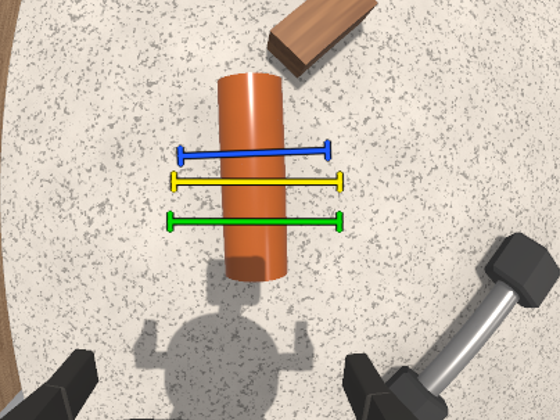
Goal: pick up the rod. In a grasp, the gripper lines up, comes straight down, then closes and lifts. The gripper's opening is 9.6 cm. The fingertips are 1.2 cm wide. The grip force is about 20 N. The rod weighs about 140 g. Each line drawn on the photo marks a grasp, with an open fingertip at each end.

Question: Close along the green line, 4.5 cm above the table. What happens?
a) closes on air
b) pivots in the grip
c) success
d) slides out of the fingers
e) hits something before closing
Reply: a
